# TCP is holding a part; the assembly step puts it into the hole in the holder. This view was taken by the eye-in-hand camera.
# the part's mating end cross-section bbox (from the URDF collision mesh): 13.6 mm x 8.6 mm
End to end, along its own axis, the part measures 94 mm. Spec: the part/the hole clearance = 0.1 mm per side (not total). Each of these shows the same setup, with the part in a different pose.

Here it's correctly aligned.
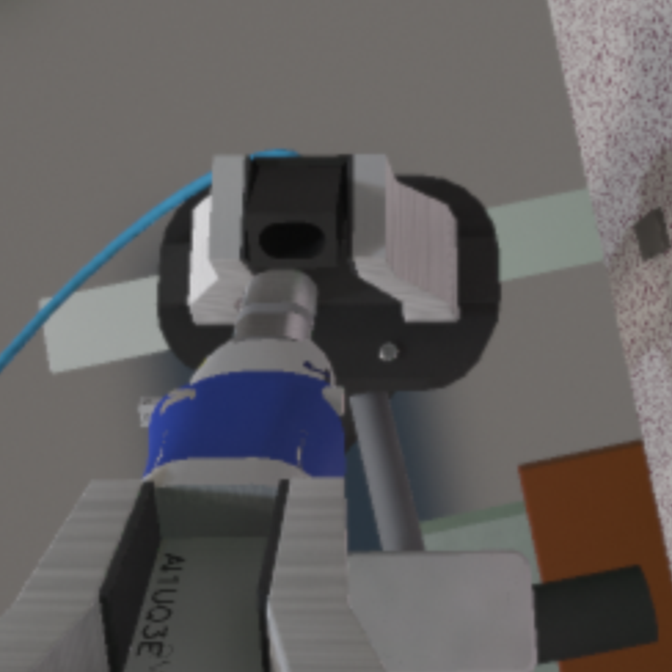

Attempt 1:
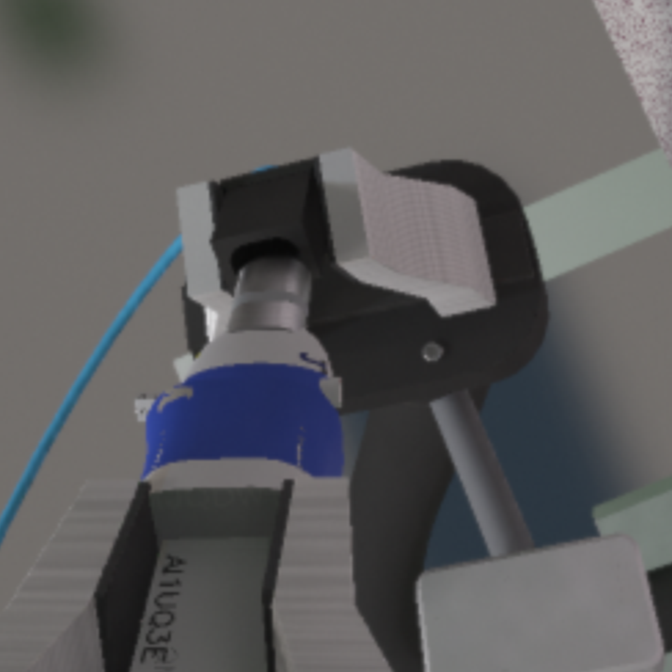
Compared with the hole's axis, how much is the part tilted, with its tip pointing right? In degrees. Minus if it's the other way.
-2
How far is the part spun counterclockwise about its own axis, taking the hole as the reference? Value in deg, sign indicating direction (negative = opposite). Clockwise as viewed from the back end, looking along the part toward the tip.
-14
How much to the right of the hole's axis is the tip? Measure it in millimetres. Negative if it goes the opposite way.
2.5
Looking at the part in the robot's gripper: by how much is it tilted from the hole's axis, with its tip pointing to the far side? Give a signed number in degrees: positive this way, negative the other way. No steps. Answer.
-2
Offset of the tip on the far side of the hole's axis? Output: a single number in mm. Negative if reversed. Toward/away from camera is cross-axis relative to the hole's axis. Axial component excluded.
0.2
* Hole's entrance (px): [265, 259]
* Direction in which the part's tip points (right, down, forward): [-0.03, -0.47, 0.88]
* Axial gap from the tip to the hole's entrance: 1.9 mm

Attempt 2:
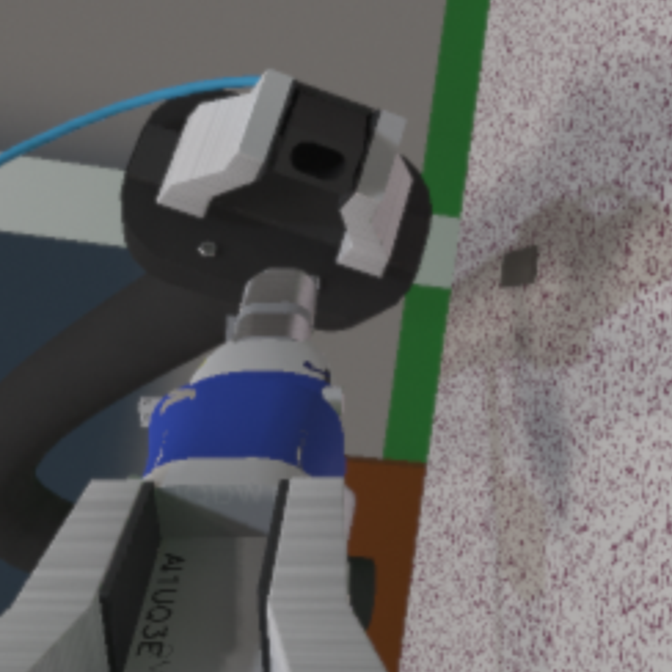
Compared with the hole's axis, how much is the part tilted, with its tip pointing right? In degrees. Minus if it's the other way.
0
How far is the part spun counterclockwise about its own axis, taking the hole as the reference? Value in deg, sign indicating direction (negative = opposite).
22
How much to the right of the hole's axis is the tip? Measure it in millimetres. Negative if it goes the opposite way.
-2.1
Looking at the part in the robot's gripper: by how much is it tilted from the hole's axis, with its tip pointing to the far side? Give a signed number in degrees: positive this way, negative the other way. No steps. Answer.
0
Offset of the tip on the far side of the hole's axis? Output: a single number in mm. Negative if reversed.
-0.4
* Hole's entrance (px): [318, 161]
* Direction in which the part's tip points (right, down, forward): [-0.01, -0.43, 0.90]
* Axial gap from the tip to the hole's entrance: 53.3 mm

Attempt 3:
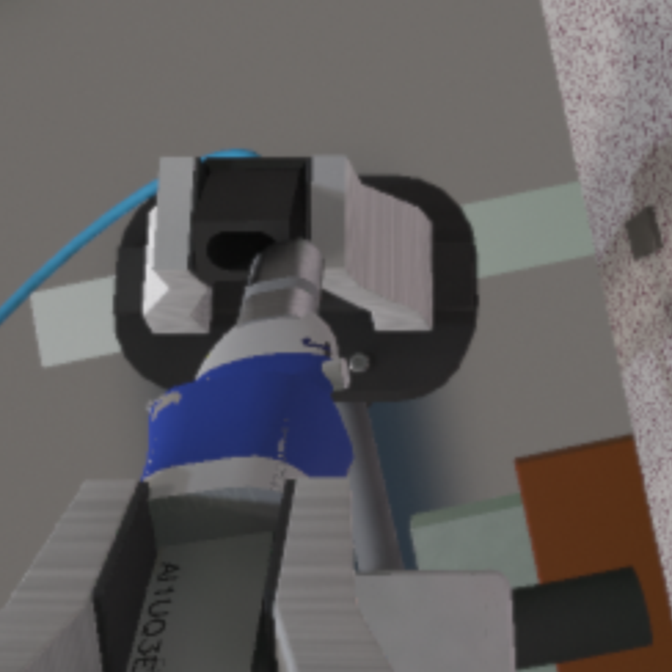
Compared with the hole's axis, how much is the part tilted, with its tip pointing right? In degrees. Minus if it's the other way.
0
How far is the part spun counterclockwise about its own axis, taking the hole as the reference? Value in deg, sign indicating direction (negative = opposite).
13
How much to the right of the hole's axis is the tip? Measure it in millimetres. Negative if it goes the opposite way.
8.9
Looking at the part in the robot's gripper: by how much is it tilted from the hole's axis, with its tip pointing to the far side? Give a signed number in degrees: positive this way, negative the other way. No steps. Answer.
-5
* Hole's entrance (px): [242, 251]
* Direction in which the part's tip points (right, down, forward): [0.02, -0.52, 0.86]
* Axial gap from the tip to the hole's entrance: 0.5 mm
